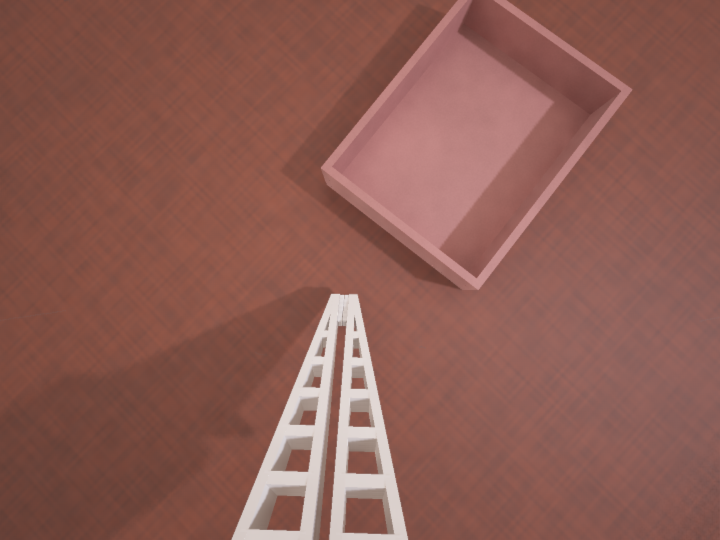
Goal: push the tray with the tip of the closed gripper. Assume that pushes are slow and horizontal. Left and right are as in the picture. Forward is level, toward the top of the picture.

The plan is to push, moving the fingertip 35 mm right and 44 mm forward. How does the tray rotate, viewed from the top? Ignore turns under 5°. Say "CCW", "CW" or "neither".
neither

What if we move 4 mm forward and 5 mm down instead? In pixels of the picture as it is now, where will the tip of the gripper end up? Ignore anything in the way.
(345, 288)

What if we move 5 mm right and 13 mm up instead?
(353, 297)

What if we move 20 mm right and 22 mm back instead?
(382, 339)
